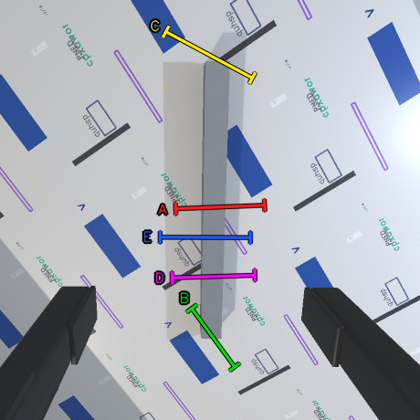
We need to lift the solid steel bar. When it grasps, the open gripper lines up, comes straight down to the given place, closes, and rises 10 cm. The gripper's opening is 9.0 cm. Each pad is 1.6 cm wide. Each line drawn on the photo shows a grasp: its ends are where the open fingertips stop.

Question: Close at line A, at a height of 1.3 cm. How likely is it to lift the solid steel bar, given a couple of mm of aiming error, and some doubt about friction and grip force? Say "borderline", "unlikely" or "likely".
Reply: likely
